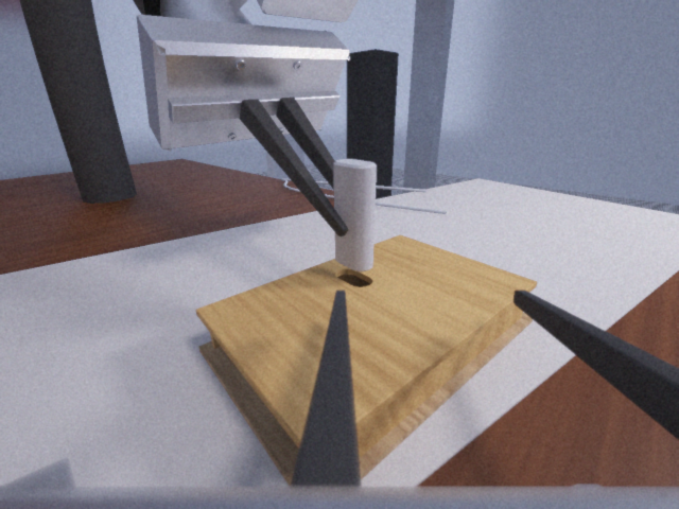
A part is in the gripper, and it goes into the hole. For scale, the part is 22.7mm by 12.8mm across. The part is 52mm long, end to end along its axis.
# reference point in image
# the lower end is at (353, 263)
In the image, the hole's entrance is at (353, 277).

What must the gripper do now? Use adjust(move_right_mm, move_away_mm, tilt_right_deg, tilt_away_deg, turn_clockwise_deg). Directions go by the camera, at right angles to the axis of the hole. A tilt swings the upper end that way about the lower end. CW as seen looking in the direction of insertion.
adjust(0.0, -0.1, 0, 0, 0)
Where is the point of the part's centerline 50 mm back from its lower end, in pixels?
(354, 165)
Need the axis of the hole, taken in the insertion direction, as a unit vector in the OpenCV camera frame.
[0.02, 0.91, 0.41]
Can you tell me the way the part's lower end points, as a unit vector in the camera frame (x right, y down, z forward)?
[0.02, 0.91, 0.42]
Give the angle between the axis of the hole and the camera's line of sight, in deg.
62°
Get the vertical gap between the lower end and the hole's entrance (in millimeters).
8 mm
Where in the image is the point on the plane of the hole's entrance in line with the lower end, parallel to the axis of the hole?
(353, 277)
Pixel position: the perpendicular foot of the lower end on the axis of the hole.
(353, 263)
